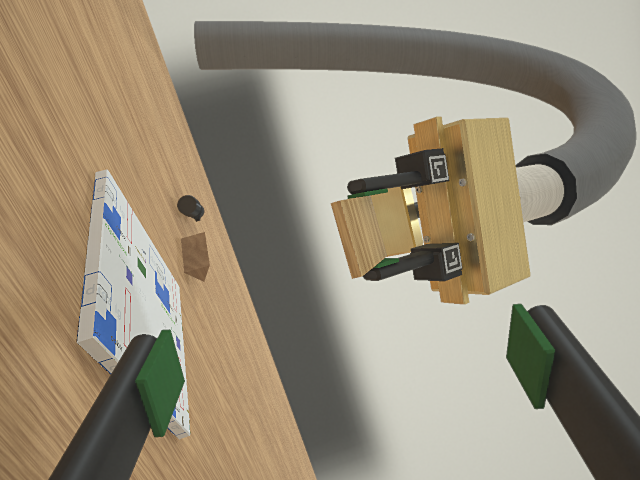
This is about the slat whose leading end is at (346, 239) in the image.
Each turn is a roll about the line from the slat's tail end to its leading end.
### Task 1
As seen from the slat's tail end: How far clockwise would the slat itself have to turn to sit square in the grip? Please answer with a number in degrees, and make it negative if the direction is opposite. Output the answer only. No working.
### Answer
-6
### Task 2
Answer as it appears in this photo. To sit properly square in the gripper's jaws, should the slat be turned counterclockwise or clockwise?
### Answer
clockwise
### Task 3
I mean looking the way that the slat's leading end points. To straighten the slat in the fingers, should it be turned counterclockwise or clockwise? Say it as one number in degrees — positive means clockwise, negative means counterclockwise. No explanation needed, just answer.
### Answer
-6
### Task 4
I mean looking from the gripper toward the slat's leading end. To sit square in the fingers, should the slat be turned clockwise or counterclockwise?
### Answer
counterclockwise
